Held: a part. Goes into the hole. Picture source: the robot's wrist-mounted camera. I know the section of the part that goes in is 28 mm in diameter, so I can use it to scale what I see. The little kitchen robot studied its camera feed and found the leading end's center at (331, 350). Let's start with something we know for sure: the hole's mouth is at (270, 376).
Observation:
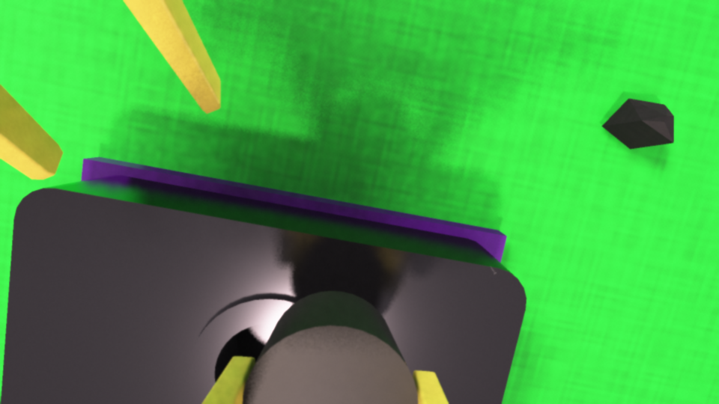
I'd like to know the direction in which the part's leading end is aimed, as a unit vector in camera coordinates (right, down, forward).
[-0.05, -0.14, 0.99]
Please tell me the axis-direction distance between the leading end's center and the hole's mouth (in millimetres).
16.7
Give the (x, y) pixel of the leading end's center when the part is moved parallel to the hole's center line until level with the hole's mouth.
(334, 319)
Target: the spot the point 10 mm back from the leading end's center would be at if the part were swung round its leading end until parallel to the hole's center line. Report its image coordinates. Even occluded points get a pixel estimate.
(329, 374)
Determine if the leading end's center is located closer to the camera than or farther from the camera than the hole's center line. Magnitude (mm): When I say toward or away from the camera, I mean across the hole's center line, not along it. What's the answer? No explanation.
18.9 mm closer
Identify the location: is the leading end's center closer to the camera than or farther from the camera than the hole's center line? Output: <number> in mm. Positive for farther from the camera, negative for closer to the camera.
-18.9
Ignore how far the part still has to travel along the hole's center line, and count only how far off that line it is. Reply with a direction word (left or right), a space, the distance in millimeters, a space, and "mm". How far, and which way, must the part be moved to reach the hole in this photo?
left 12.4 mm
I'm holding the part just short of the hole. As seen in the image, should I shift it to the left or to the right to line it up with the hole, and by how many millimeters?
To the left, 12.4 mm
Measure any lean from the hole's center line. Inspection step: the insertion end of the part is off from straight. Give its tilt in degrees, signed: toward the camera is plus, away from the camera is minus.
-2°
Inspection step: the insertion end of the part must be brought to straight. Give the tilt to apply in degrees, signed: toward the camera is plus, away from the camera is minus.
2°
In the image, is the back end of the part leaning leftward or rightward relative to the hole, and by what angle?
Rightward, 2°
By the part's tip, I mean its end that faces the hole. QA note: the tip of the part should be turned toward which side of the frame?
Right
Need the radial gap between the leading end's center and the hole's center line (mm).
22.6
